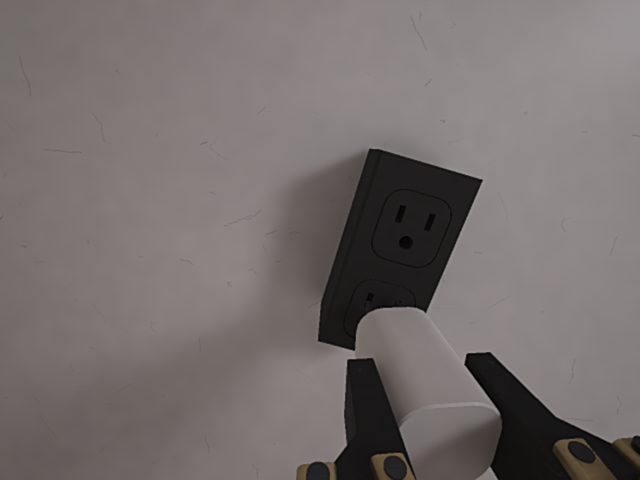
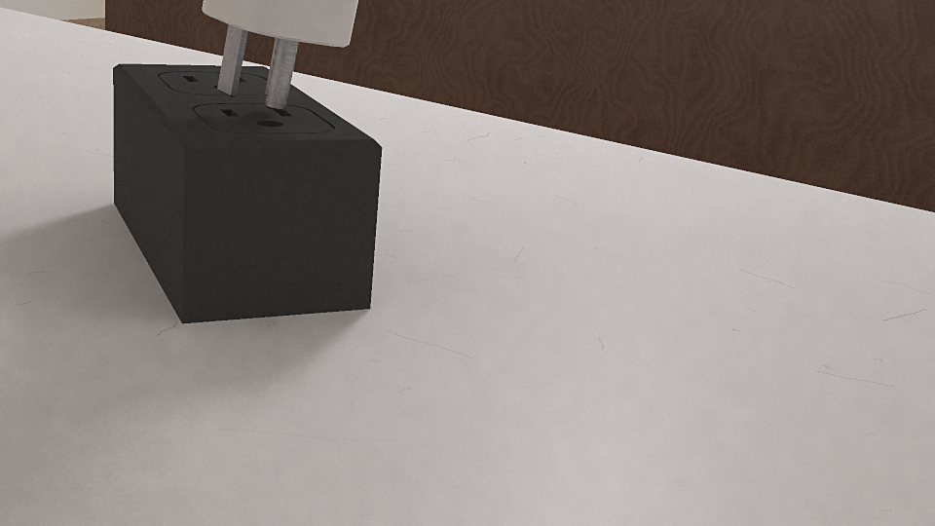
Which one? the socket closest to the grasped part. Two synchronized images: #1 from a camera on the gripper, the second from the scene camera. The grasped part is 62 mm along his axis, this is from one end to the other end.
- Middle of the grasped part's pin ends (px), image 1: (380, 316)
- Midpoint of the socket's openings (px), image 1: (378, 313)
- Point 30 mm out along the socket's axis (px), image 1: (390, 356)
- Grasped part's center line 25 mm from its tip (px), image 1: (399, 354)
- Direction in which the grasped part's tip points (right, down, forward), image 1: [-0.09, -0.33, 0.94]
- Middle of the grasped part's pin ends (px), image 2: (261, 102)
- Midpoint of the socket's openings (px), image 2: (262, 117)
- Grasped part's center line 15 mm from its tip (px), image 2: (274, 37)
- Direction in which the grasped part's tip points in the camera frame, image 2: [-0.23, 0.94, 0.27]
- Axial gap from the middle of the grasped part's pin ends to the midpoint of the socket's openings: 3.5 mm
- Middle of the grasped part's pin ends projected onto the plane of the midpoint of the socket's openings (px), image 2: (261, 117)
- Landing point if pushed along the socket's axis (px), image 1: (379, 312)

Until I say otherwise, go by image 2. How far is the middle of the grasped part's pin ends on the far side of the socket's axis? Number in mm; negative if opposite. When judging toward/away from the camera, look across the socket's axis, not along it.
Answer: 0.8

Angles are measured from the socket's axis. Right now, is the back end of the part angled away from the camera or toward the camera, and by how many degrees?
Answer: Away from the camera, 2 degrees

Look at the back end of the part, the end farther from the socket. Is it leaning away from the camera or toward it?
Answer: Away

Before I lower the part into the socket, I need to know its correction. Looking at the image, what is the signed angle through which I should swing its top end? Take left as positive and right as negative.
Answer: 8°

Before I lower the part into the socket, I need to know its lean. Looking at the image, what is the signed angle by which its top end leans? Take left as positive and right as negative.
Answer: -8°

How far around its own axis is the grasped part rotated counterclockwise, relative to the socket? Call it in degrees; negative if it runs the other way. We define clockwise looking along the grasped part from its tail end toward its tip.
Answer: 15

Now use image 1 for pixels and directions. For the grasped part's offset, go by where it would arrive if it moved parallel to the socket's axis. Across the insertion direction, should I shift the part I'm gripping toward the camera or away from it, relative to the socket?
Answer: I should shift it away from the camera.

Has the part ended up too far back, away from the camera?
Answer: No
